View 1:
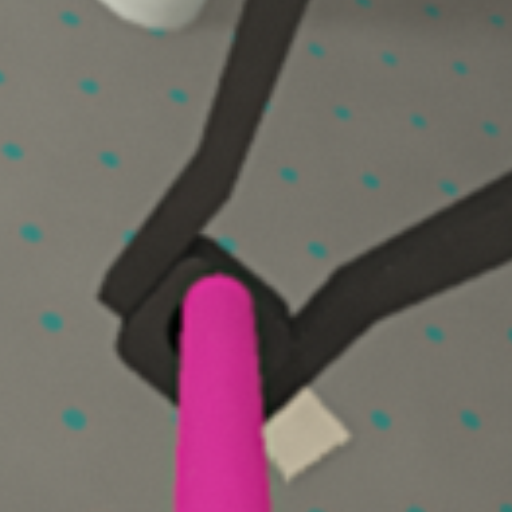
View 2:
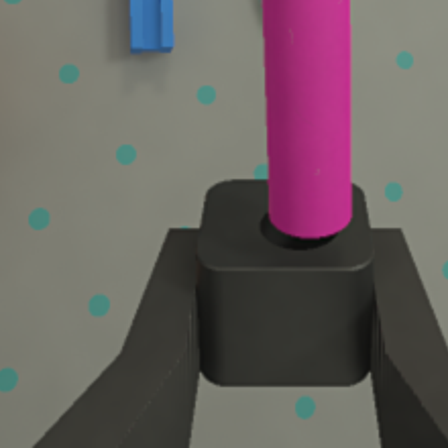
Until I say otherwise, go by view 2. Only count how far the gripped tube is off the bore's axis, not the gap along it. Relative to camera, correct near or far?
Far
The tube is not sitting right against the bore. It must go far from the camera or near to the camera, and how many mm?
Far from the camera, by 5.7 mm.
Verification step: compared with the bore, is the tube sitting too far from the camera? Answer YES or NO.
NO
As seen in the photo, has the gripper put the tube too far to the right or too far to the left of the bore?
It has put it too far to the right.
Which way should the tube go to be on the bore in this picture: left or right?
left
